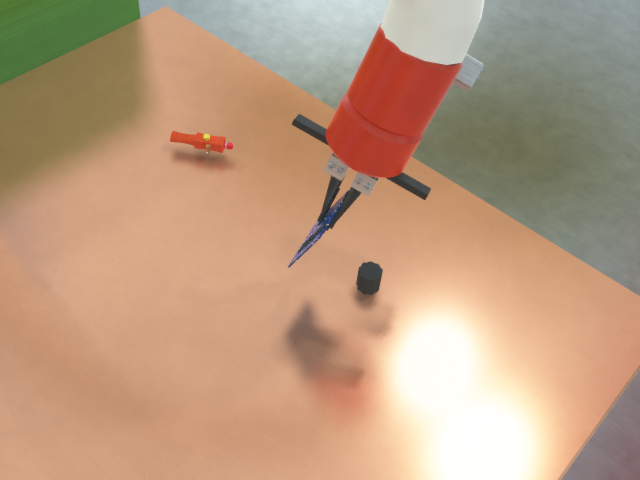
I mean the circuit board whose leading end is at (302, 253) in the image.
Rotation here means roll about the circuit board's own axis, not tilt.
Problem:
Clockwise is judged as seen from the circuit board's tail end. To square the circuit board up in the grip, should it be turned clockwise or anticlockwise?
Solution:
clockwise
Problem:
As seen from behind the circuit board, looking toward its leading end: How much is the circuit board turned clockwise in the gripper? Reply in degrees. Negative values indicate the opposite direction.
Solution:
-11.1
